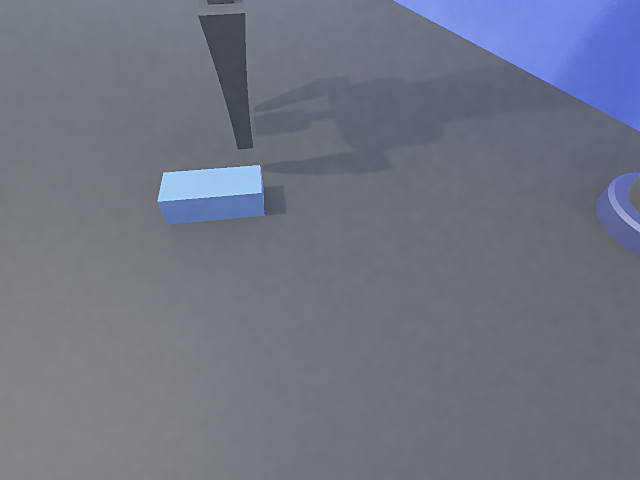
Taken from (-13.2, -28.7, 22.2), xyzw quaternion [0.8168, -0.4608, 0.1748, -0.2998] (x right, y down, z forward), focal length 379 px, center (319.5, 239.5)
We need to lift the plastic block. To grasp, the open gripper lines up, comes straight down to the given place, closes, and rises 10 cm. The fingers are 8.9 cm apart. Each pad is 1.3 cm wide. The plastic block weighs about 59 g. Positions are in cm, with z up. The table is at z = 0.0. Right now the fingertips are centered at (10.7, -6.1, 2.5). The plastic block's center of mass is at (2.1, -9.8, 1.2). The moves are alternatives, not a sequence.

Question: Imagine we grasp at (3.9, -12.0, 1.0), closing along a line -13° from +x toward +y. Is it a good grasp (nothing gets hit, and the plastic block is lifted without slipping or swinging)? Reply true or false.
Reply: false

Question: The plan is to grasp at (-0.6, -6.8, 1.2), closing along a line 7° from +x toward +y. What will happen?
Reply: It slips out as the fingers close.

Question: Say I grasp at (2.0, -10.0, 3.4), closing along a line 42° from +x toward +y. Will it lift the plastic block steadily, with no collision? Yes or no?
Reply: No

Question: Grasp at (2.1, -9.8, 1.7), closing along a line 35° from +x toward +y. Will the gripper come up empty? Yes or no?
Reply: No

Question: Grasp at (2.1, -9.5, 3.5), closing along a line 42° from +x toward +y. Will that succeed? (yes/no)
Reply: no

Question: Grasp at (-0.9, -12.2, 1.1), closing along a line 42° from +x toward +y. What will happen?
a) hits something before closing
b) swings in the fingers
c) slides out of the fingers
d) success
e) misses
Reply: a

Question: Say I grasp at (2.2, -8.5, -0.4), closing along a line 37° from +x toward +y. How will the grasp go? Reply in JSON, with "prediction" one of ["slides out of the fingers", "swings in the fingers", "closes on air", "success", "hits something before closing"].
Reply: {"prediction": "hits something before closing"}

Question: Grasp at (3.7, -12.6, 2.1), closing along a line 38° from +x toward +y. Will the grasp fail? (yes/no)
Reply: no

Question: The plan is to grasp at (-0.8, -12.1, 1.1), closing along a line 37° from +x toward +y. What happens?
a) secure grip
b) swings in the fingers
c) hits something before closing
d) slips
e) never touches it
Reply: c

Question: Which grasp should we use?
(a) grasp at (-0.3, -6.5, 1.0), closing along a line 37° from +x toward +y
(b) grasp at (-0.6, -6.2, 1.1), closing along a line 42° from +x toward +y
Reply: (a)
